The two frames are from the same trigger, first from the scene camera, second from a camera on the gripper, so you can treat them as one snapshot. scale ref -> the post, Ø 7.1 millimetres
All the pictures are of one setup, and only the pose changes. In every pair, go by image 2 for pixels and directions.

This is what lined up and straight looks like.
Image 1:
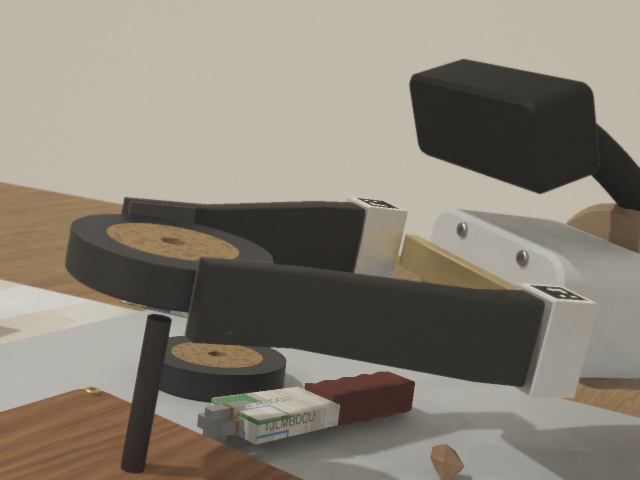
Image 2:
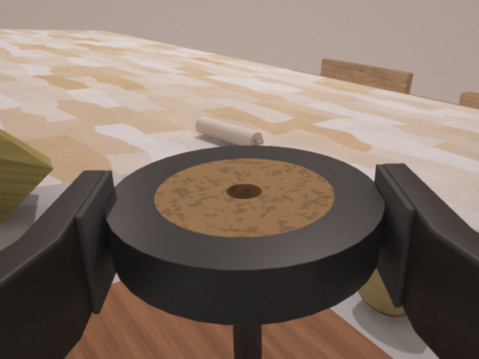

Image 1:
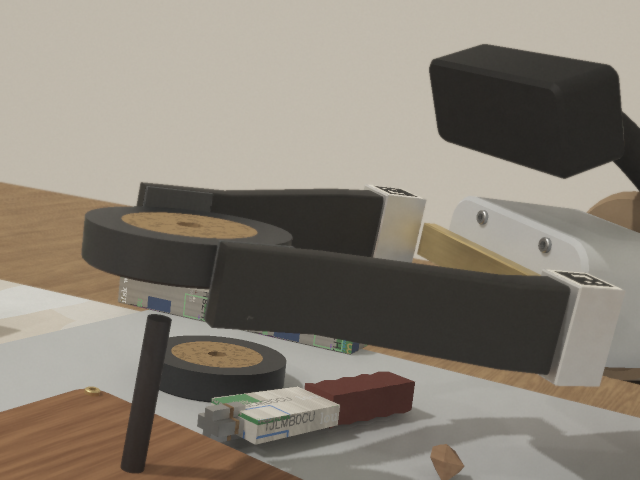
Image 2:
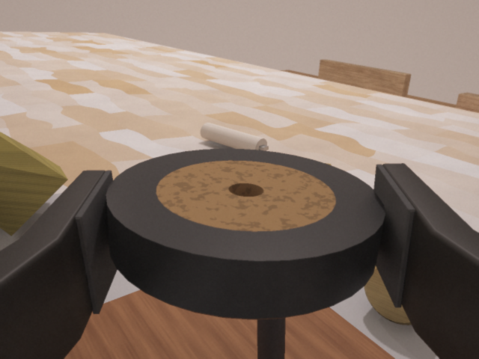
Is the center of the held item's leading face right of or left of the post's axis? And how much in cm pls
left, 0.6 cm
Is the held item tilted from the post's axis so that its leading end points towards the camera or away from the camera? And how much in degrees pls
towards, 3 degrees
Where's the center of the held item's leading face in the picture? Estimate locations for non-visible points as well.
[243, 238]
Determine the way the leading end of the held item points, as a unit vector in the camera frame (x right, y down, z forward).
[-0.06, 0.93, 0.36]

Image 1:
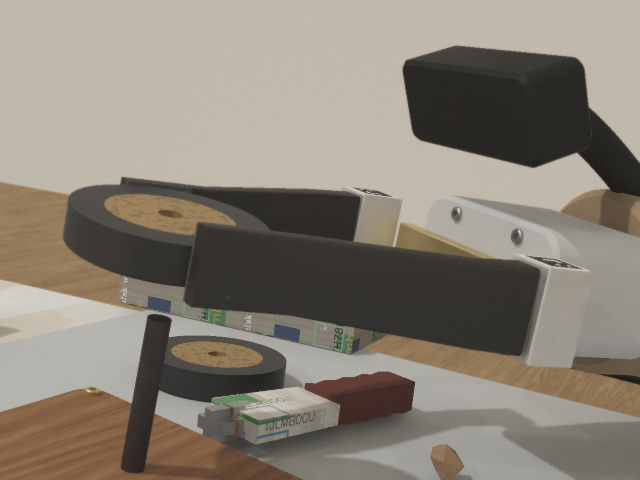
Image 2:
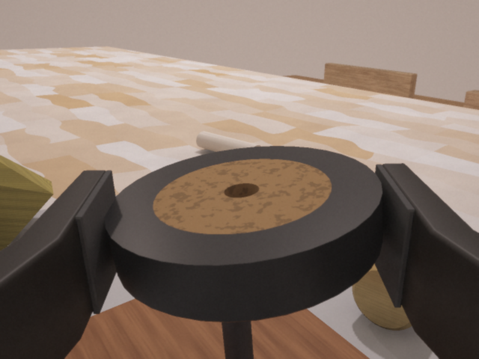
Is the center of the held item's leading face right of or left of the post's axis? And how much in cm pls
right, 0.4 cm
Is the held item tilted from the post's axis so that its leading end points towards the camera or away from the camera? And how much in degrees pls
towards, 1 degree
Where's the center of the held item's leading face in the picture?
[247, 238]
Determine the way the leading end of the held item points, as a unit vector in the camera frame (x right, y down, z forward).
[0.12, 0.92, 0.37]

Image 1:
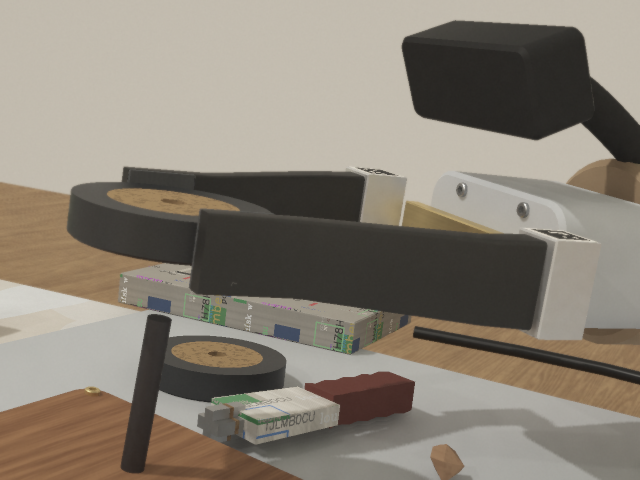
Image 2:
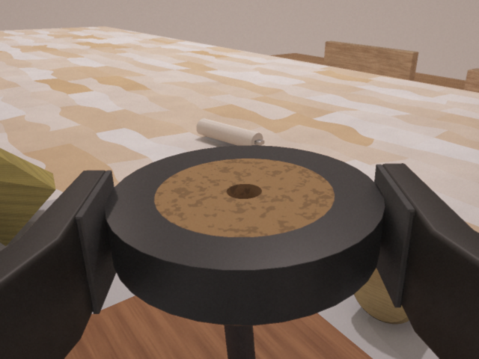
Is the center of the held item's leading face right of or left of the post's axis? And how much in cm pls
right, 0.3 cm
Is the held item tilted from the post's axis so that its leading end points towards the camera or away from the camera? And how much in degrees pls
towards, 2 degrees
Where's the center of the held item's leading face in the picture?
[245, 238]
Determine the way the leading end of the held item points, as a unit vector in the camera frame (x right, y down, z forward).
[0.02, 0.91, 0.41]

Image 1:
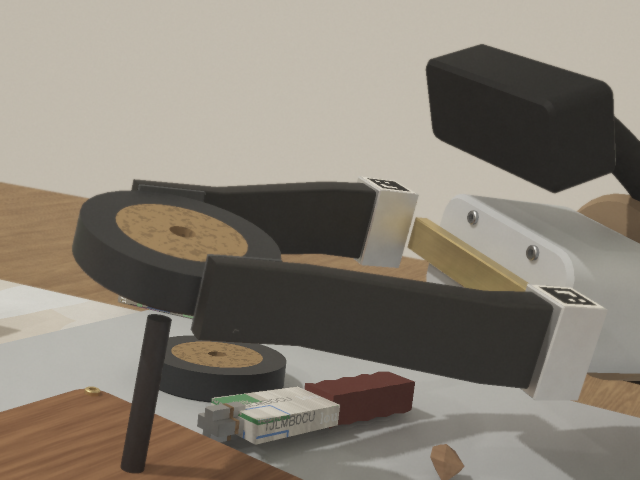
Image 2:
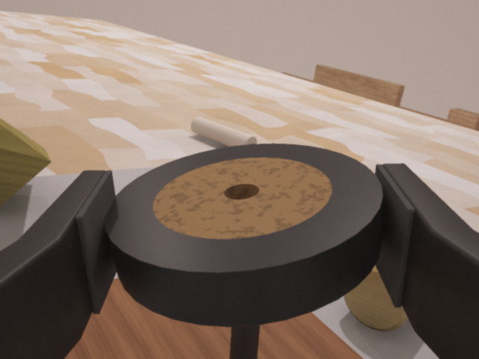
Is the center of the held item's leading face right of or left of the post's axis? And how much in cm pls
left, 0.1 cm
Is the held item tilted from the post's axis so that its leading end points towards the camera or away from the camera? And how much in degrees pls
away, 1 degree
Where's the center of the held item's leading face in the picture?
[247, 238]
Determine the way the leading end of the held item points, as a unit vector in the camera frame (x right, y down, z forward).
[0.11, 0.91, 0.41]

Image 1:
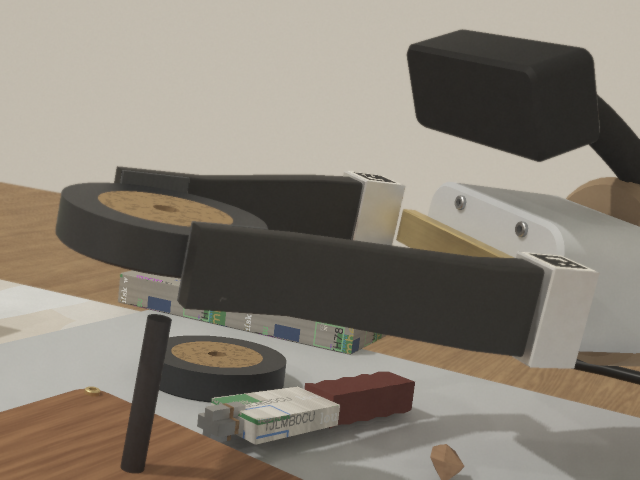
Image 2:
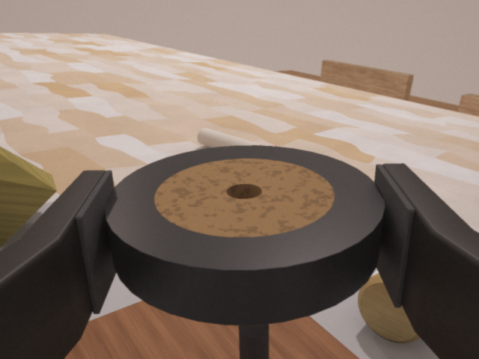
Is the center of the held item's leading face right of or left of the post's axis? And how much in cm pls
left, 0.2 cm
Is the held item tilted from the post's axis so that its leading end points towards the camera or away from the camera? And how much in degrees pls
0 degrees
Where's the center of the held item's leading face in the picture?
[245, 238]
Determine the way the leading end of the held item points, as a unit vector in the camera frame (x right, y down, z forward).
[0.02, 0.91, 0.41]
